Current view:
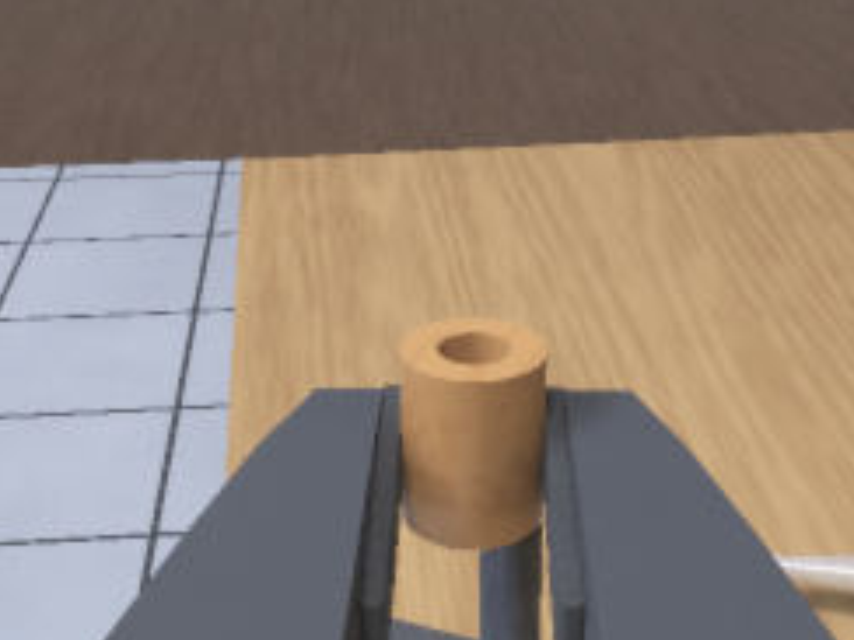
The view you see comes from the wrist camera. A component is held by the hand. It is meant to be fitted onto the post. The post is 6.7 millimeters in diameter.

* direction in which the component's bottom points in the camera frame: [-0.01, 0.91, 0.42]
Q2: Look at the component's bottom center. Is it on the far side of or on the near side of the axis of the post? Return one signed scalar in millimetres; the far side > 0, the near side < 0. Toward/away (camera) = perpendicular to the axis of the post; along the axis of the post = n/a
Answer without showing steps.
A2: -1.3
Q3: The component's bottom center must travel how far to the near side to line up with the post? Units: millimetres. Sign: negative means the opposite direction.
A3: -1.3
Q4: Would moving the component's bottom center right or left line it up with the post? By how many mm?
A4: 4.0 mm right
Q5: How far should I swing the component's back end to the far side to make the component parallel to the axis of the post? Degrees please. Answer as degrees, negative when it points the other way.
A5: -1.4
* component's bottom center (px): (472, 513)
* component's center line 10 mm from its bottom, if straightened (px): (471, 430)
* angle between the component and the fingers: 90.0°
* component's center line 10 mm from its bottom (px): (473, 429)
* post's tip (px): (510, 526)
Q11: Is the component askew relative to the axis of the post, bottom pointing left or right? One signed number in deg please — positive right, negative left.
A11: -0.8
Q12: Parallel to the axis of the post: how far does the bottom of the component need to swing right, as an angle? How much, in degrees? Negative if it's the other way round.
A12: 0.8
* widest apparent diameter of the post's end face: 64 px
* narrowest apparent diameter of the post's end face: 36 px
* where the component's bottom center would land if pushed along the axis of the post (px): (472, 533)
